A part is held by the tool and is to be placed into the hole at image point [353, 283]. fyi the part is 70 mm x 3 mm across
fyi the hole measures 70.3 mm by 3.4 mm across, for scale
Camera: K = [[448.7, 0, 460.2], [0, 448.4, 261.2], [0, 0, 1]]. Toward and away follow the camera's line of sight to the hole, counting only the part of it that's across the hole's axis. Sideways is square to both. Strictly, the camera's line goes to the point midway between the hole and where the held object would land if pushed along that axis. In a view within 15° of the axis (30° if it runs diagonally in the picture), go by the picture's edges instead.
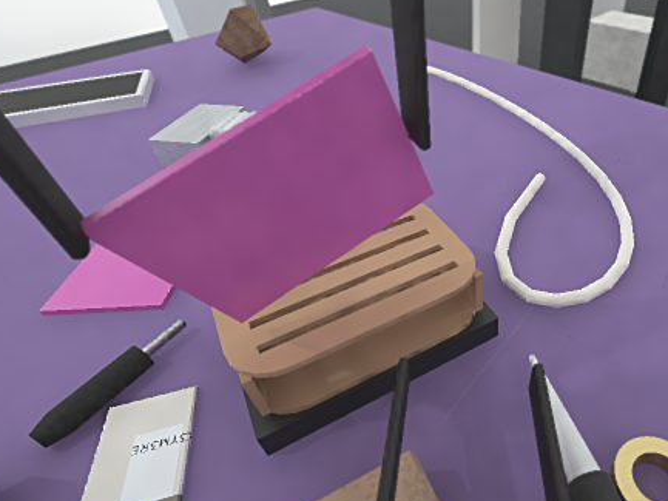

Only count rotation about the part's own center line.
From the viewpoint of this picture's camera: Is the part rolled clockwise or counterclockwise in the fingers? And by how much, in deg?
2° counterclockwise
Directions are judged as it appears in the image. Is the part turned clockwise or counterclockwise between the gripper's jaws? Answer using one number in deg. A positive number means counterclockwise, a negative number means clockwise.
2
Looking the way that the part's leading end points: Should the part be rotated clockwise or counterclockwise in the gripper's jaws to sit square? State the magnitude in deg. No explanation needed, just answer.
2° clockwise
